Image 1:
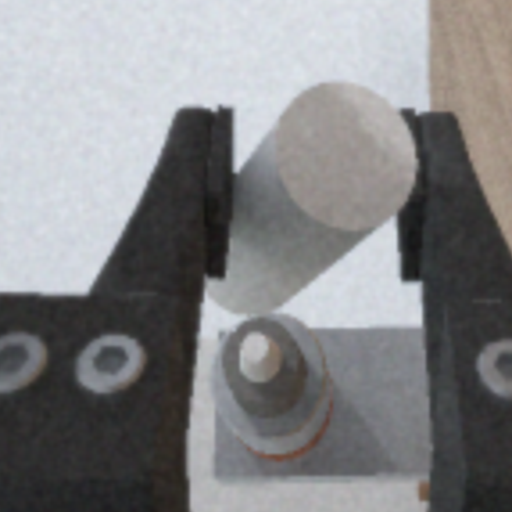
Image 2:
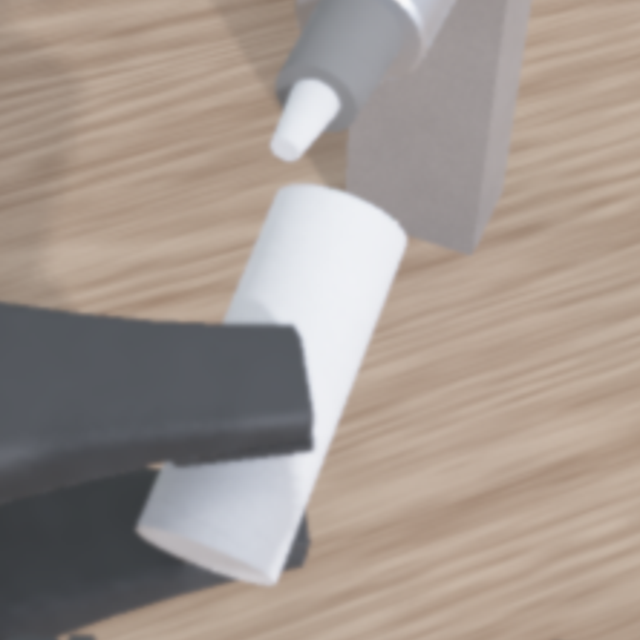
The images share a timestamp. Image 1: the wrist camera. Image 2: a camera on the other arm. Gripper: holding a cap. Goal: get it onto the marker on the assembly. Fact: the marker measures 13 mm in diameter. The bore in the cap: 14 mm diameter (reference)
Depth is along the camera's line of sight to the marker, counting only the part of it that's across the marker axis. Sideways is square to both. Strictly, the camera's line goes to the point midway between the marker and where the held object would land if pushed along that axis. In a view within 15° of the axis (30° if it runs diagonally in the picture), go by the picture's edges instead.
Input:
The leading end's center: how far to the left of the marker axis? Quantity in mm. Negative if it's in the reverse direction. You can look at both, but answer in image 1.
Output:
0.5
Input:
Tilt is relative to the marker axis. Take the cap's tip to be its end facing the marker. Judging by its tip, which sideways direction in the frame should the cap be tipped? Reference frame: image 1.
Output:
Right
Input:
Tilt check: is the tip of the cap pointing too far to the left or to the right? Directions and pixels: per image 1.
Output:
left
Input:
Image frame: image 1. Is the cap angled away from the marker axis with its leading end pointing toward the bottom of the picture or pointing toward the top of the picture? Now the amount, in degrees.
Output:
Down, 1°
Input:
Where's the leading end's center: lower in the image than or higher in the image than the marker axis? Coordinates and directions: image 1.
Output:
Higher
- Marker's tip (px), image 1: x=254, y=347
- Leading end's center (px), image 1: x=249, y=254
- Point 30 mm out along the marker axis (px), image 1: x=233, y=305
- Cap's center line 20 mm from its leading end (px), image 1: x=287, y=214
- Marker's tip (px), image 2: x=285, y=149
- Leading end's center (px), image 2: x=341, y=217
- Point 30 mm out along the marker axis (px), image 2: x=183, y=317
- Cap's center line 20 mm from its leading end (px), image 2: x=283, y=363
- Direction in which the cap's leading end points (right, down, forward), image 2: [0.35, -0.87, 0.34]
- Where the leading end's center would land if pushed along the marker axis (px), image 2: x=366, y=173
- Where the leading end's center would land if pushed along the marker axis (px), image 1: x=254, y=267
